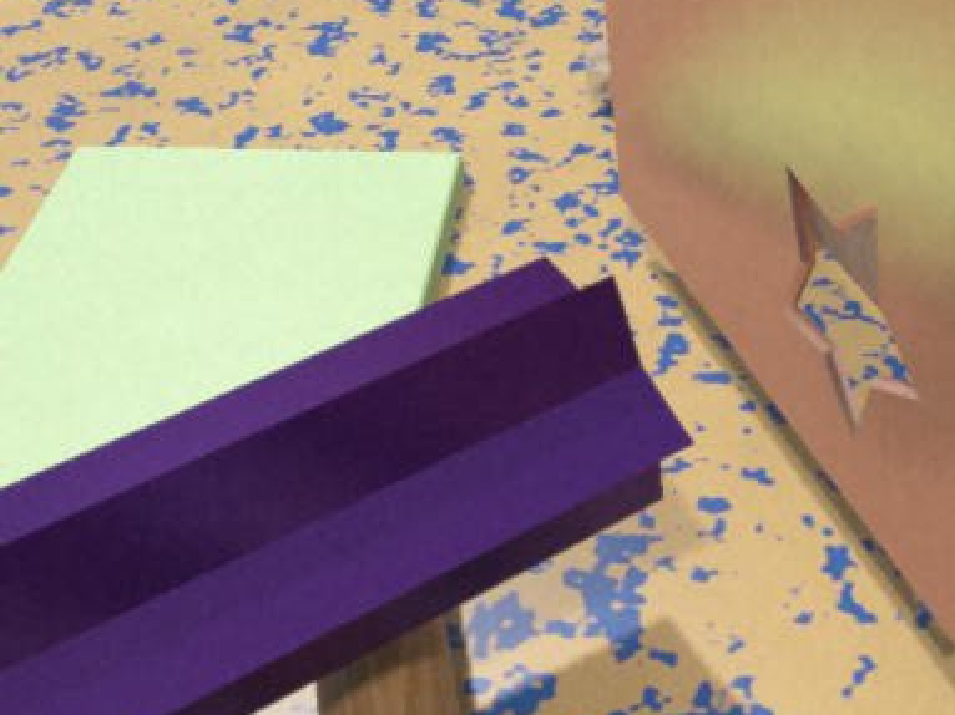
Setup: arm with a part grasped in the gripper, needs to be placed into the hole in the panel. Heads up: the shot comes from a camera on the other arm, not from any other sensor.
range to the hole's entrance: 18.1 cm
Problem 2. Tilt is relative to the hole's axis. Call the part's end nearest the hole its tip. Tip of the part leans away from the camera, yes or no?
Yes
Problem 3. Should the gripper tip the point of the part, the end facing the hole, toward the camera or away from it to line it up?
Toward the camera
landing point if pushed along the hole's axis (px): (840, 307)
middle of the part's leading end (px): (618, 375)
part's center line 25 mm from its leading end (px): (447, 456)
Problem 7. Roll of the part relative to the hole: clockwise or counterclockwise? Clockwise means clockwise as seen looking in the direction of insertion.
counterclockwise
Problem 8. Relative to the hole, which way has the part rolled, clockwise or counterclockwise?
counterclockwise
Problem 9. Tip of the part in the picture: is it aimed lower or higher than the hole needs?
higher
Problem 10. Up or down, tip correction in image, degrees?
Down 8°
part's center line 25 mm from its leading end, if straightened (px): (434, 431)
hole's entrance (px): (840, 307)
